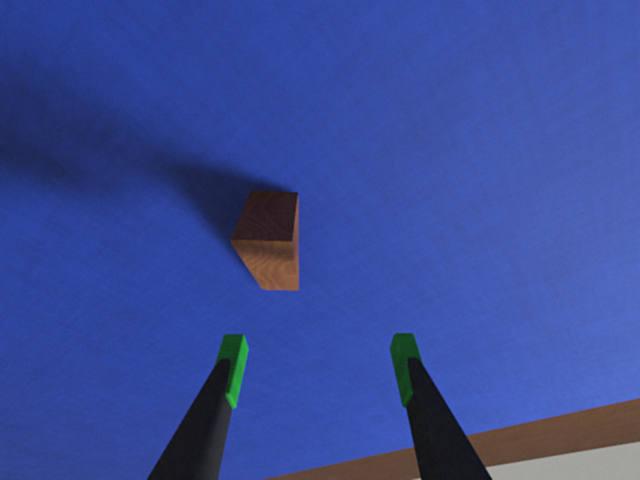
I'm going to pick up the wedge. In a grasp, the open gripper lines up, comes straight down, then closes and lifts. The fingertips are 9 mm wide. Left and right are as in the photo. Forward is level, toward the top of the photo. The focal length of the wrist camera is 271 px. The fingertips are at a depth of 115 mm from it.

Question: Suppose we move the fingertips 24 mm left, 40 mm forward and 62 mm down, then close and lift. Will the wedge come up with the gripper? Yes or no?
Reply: No
